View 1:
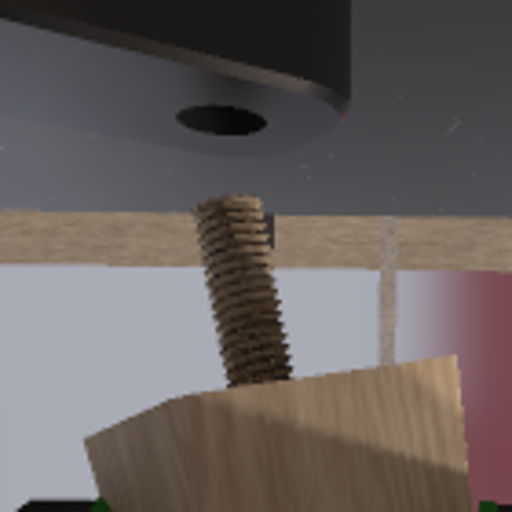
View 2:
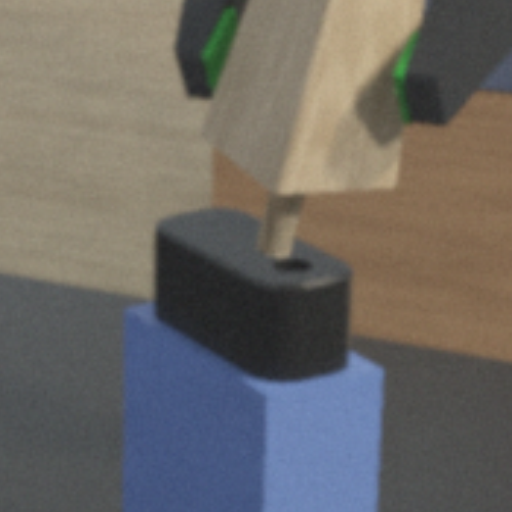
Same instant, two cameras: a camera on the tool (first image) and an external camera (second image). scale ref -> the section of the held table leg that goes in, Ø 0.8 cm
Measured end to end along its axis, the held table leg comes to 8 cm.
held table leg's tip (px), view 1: [226, 205]
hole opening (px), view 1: [221, 121]
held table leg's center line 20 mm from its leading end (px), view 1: [260, 378]
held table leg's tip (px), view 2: [272, 250]
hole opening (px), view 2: [291, 265]
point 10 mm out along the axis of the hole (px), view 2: [293, 223]
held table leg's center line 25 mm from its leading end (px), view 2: [299, 147]
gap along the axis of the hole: 6.5 mm
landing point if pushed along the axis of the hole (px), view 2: [271, 277]
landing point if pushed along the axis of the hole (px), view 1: [227, 148]

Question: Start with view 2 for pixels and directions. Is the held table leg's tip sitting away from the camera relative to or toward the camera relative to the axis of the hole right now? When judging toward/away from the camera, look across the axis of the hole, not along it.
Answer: toward

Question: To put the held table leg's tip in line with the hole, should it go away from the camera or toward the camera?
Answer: away

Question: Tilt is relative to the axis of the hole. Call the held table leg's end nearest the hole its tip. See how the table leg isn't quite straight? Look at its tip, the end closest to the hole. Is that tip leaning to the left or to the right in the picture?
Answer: Left

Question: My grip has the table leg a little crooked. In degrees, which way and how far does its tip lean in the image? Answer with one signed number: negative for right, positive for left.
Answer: 12°

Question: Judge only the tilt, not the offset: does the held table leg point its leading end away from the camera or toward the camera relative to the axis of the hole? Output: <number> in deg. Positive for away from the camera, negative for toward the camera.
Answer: 4

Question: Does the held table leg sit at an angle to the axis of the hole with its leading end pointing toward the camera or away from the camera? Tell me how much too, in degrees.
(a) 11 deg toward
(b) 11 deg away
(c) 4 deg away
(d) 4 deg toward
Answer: c

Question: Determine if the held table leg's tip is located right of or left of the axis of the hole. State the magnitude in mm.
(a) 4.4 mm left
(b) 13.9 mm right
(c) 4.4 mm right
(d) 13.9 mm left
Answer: a

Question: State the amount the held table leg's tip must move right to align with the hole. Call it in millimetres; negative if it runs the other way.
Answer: 4.4
